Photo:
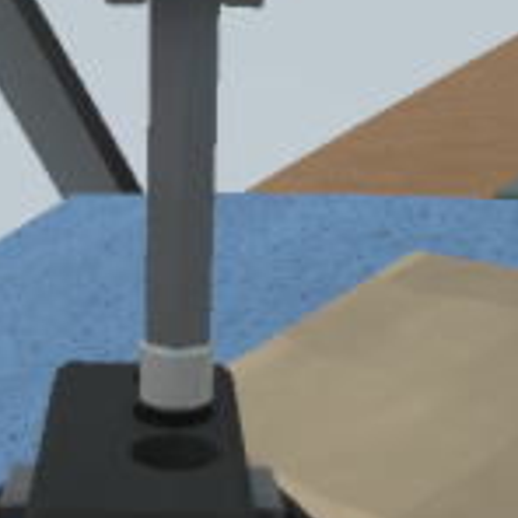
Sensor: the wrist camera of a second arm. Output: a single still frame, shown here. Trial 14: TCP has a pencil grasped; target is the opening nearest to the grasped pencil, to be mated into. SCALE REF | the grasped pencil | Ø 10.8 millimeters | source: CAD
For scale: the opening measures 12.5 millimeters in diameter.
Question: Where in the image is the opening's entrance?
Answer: (173, 412)

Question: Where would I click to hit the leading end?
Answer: (175, 401)

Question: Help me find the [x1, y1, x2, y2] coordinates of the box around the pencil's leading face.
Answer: [146, 391, 204, 412]

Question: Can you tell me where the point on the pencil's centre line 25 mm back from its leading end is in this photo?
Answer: (179, 237)

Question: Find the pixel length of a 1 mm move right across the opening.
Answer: 6.7

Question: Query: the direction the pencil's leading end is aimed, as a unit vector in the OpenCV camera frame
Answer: [-0.01, 0.89, 0.46]

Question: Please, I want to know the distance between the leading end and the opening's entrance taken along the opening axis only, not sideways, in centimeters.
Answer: 0.2

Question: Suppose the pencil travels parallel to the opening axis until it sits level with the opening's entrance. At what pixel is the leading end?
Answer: (175, 412)

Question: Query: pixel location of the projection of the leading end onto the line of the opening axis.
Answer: (173, 401)

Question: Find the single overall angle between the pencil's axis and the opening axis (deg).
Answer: 0.0

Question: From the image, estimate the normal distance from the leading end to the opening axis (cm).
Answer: 0.0
